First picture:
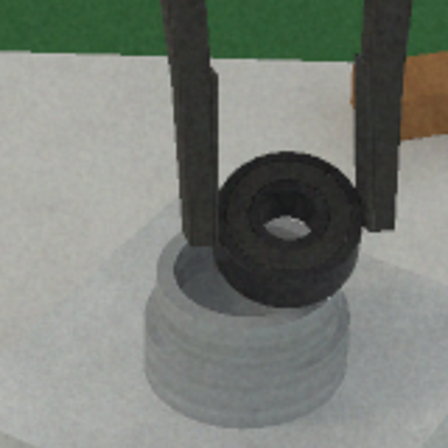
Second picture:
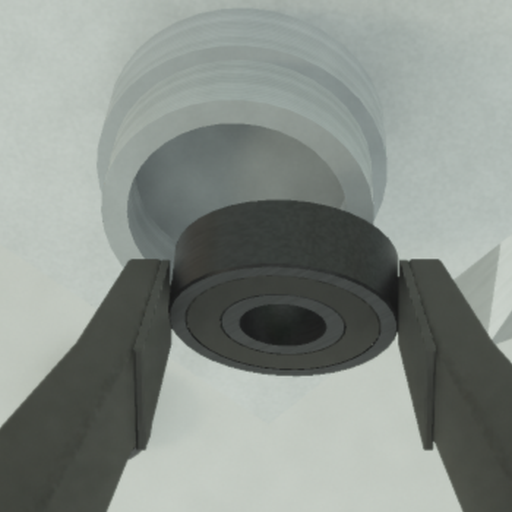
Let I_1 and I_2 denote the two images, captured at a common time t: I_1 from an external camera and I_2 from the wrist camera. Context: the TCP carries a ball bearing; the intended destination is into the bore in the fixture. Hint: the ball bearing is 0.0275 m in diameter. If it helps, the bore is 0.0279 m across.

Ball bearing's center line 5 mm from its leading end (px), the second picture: [284, 297]
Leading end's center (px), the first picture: [285, 241]

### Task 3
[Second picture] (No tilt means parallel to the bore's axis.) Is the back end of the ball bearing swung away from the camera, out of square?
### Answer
Yes

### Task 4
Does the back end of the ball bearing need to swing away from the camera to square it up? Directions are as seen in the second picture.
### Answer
No
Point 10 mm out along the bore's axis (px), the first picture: [250, 222]
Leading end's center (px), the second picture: [286, 262]
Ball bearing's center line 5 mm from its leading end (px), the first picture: [287, 226]

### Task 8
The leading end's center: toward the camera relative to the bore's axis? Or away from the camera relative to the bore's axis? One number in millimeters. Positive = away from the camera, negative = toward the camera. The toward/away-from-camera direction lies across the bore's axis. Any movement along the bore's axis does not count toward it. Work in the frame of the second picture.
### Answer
1.5

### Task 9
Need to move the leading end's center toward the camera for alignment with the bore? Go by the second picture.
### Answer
Yes

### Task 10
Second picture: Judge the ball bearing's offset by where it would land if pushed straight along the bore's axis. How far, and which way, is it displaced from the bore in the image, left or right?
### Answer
6.5 mm right

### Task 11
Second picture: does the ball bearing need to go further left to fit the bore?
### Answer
yes
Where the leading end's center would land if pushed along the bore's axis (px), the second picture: [288, 230]
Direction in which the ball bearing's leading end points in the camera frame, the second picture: [0.05, -0.82, 0.57]
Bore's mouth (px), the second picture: [237, 217]
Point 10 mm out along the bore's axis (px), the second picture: [232, 266]
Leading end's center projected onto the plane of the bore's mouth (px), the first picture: [284, 271]
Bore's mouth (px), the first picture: [248, 268]

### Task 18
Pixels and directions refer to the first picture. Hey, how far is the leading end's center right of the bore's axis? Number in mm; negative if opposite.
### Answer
6.7

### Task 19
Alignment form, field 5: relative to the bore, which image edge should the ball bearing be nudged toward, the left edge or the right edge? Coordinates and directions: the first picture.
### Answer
Left edge

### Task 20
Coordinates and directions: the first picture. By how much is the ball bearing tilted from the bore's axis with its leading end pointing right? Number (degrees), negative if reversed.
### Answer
-3

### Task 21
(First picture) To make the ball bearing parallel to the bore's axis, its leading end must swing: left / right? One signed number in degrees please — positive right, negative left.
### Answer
3
